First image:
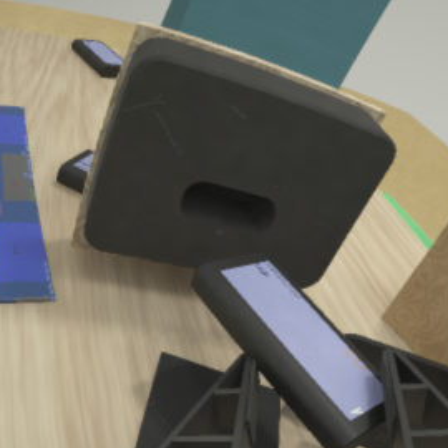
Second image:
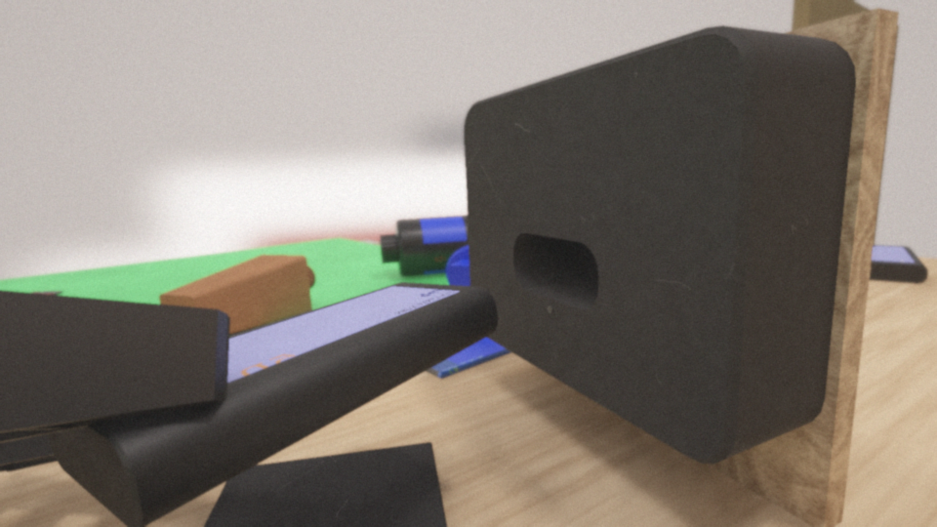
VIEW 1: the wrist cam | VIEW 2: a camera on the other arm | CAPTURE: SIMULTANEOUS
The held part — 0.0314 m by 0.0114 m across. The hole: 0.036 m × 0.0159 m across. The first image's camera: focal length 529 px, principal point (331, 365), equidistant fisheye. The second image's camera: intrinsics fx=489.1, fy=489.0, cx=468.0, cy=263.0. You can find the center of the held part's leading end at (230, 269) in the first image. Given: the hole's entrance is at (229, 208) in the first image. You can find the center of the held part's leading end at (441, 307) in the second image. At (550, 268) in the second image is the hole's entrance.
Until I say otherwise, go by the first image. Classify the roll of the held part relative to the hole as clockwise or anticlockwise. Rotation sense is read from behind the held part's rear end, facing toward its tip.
anticlockwise
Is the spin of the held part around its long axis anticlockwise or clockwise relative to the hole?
anticlockwise
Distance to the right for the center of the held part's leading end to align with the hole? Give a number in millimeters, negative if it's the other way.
4.8
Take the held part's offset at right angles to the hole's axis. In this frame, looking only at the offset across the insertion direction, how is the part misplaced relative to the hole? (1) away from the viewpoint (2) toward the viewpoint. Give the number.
1
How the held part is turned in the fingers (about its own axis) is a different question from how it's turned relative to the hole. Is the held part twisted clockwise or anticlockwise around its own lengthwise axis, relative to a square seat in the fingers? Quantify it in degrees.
clockwise, 34°
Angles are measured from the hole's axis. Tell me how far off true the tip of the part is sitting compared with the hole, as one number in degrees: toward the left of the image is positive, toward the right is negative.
22°
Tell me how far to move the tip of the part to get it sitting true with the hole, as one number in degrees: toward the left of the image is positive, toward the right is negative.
-22°
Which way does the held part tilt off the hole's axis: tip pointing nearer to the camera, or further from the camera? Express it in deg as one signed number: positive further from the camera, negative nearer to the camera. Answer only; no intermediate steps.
-17
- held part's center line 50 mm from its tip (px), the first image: (330, 382)
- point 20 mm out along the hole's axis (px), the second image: (480, 278)
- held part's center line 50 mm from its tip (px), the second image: (234, 393)
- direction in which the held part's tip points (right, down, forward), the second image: [0.59, -0.19, 0.79]
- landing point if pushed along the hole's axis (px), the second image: (546, 289)
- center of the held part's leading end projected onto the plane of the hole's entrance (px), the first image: (218, 220)
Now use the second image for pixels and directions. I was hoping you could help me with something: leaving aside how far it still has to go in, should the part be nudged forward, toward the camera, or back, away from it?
forward
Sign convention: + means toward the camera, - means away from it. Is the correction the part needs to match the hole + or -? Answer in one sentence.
The correction is +.
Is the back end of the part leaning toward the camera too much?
Yes
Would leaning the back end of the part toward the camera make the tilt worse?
Yes
